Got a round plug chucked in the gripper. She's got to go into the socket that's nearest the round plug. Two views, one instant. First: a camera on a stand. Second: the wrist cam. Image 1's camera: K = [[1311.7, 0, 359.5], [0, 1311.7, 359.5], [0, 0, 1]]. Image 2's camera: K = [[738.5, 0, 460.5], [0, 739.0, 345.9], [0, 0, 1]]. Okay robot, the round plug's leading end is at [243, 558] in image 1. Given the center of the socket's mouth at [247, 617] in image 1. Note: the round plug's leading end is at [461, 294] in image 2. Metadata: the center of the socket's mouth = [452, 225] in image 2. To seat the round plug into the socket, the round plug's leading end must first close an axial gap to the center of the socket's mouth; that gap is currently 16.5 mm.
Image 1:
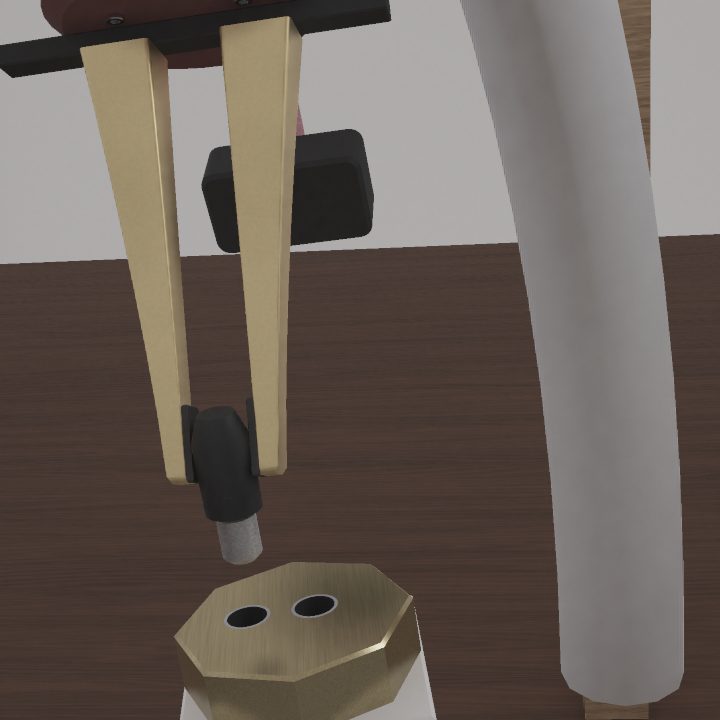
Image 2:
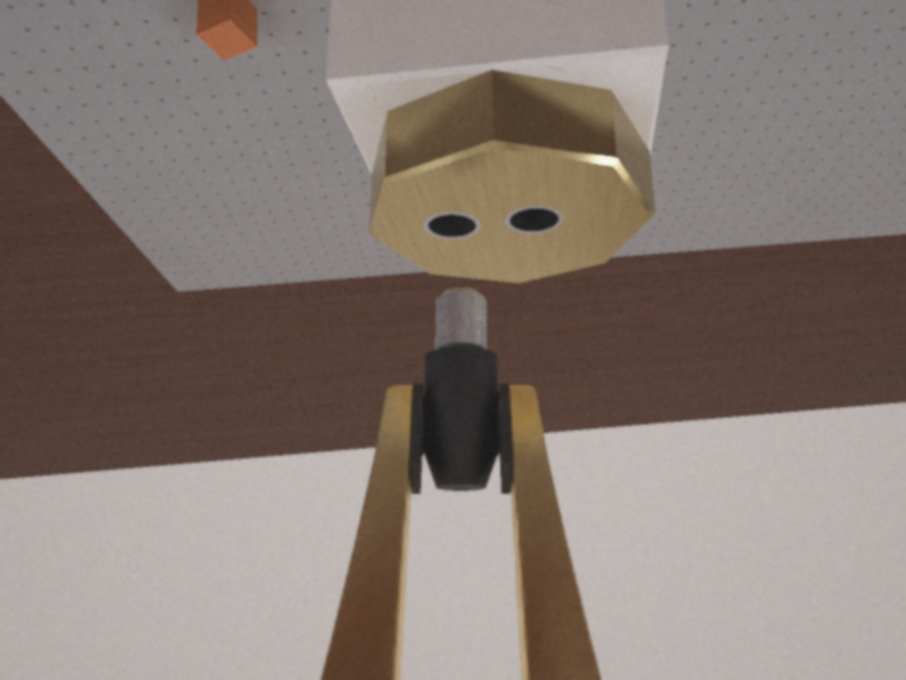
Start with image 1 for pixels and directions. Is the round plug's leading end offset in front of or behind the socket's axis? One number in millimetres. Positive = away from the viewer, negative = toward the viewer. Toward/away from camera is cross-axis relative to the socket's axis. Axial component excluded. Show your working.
Image 1: tip at [243, 558], socket at [247, 617]
Image 2: tip at [461, 294], socket at [452, 225]
Let g be the gap along the axis, d the offset away from image 1's camera, and s the offset to the right in image 1
s ≈ 2.1 mm
In image 1 it looks 14.8 mm out along the axis: 0.89 g + 0.46 d = 14.8
In image 2 it looks 14.1 mm out along the axis: 0.88 g - 0.45 d - 0.13 s = 14.1
Solving: g = 16.5 mm, d = 0.3 mm
So: 0.3

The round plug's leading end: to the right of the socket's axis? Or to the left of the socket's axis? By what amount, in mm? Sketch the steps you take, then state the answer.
Tip at [243, 558], socket at [247, 617]
Gap along the axis ≈ 16.5 mm
Pushed straight in, it lands at [255, 614]
Its miss has a component of 8.2 px to the right
Scale that way ≈ 3.85 px/mm
Offset = 8.2 / 3.85 = 2.1 mm
So: 2.1 mm right

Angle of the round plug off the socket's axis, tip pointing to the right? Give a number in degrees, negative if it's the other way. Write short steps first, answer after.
Tip at [243, 558]
30 mm back along its center line: [222, 451]
If it were straight, that would be at [222, 451]
The difference has a component of 0.0 px to the right
At about 4.01 px/mm, that's 0.0 / 4.01 = 0.0 mm
Its back end leans asin(0.0 / 30) = 0° that way
So: 0

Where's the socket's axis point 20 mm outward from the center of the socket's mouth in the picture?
[233, 548]

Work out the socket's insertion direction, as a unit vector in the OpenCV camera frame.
[0.15, 0.94, 0.30]

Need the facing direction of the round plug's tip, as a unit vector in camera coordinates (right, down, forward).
[0.15, 0.94, 0.30]

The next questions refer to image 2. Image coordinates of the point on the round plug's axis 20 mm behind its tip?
[461, 386]

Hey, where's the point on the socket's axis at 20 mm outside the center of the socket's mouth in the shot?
[451, 311]

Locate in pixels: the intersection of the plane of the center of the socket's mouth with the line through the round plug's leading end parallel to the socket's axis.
[461, 223]
